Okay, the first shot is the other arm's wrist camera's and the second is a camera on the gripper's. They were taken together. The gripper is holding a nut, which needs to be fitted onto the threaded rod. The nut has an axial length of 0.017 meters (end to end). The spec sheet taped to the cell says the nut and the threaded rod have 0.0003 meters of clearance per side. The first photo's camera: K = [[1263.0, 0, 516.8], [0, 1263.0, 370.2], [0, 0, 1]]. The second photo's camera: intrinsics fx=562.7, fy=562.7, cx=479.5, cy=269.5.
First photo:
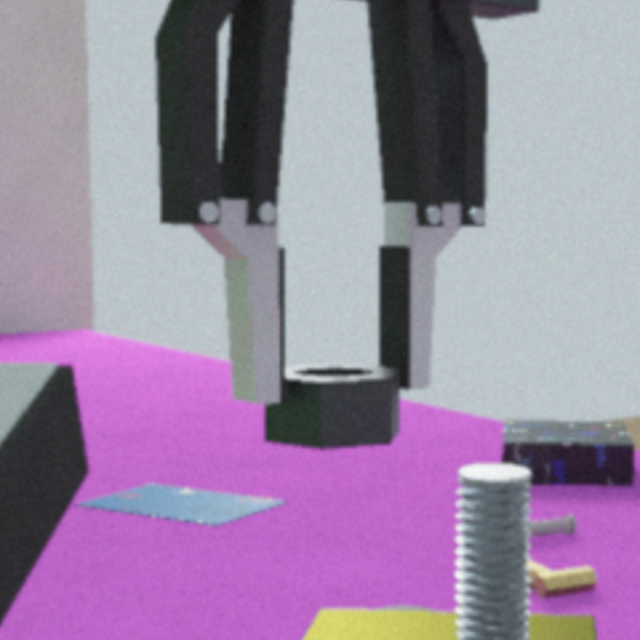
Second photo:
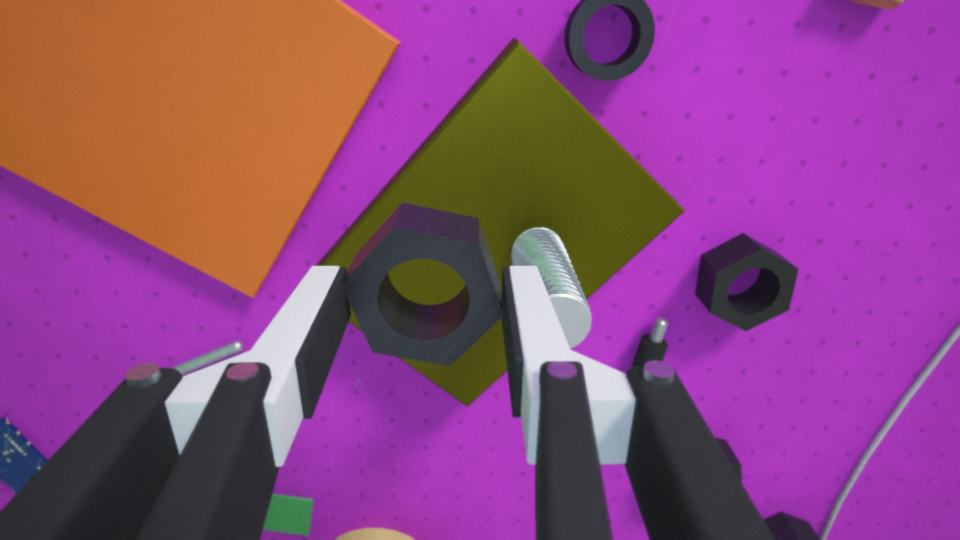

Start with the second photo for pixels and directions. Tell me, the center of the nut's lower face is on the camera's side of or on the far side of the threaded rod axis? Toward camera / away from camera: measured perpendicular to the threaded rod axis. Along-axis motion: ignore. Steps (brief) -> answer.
The second photo: leading end at [428, 268], threaded rod at [558, 324]
The first photo: leading end at [334, 437], threaded rod at [494, 471]
Let g be the gap along the axis, d the offset away from the second photo's camera, and s the offset to the right in the second photo
s ≈ -33.1 mm
In the second photo it looks -21.9 mm out along the axis: 0.53 g + 0.83 d + 0.16 s = -21.9
In the first photo it looks 8.4 mm out along the axis: 0.98 g - 0.14 d + 0.14 s = 8.4
Solving: g = 9.6 mm, d = -26.1 mm
=> camera's side

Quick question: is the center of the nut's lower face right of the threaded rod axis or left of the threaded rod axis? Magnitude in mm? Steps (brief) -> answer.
Leading end at [428, 268], threaded rod at [558, 324]
Gap along the axis ≈ 9.7 mm
Pushed straight on, it lands at [430, 253]
Its miss has a component of 119.7 px left
Scale that way ≈ 3.62 px/mm
Offset = 119.7 / 3.62 = 33.1 mm
=> left, 33.1 mm
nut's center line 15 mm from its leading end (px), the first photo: [333, 379]
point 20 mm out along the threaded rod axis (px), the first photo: [495, 396]
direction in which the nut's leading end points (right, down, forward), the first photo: [-0.01, 0.99, 0.12]
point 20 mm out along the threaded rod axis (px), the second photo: [570, 364]
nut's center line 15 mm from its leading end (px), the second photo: [424, 296]
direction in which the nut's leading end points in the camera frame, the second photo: [-0.02, -0.42, 0.91]
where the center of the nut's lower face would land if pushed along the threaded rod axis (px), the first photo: [334, 474]

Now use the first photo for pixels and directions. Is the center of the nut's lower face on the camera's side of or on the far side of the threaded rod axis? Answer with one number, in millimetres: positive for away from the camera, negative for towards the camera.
-3.1
